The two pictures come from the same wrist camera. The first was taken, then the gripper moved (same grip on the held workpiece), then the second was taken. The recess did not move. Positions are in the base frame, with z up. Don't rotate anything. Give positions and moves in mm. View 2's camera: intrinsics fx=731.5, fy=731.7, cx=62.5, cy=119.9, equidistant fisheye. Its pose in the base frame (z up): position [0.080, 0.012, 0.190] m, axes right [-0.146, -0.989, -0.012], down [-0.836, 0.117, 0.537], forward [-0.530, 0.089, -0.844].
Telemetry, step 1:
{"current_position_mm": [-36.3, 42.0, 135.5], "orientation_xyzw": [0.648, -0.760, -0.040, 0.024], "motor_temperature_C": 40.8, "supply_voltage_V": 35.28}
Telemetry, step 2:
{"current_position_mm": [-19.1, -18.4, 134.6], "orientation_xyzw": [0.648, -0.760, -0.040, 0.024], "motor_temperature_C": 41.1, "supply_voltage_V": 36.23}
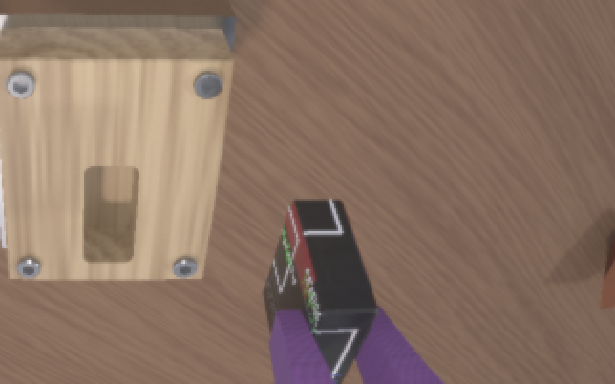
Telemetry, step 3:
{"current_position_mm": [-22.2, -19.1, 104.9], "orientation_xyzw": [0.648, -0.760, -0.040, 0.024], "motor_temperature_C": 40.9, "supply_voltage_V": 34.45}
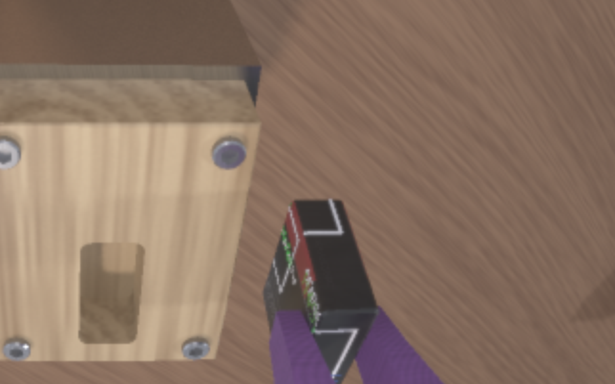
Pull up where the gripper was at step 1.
[-36.3, 42.0, 135.5]
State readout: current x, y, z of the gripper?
[-22.2, -19.1, 104.9]
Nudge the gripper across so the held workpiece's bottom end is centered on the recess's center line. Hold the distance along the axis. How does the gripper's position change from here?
[-8.7, 39.5, 0.0]
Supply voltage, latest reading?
34.45 V
